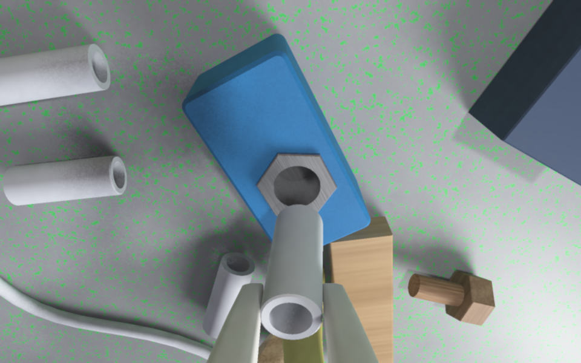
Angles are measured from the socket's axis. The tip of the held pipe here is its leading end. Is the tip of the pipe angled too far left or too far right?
Too far right

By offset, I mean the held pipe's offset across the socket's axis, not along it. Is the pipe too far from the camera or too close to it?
Too far from the camera, by 9.5 mm.

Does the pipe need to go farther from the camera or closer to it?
Closer to the camera, by 9.5 mm.

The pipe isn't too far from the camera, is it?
Yes, it is.
